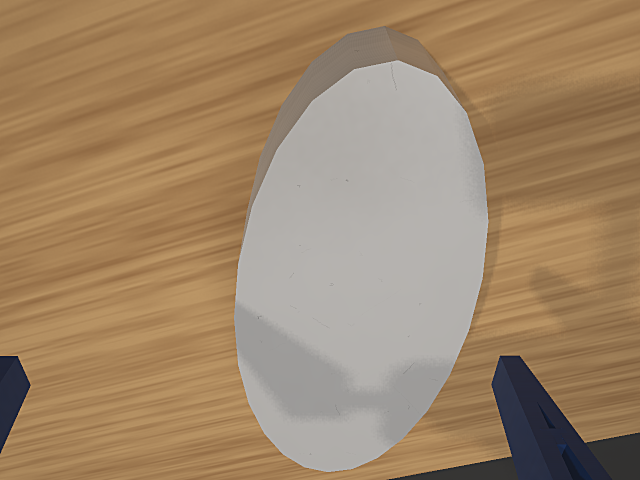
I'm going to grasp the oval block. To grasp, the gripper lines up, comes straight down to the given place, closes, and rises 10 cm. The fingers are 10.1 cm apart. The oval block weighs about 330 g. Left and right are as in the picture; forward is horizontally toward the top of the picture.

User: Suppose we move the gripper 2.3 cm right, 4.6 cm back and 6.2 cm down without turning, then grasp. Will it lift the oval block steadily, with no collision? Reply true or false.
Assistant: true
